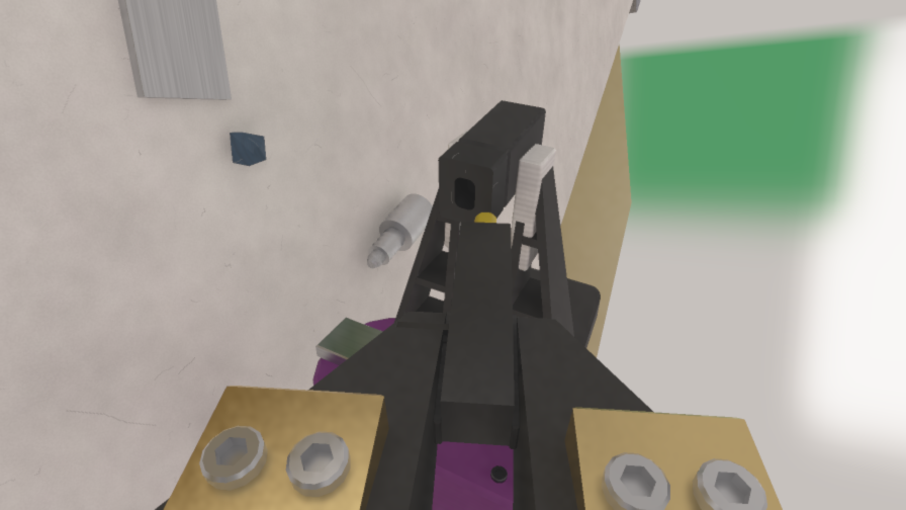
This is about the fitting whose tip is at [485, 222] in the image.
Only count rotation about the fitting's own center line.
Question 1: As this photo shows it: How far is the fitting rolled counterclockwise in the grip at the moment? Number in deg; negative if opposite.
0
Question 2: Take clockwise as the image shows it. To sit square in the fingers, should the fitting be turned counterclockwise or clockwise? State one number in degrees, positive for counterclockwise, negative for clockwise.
0
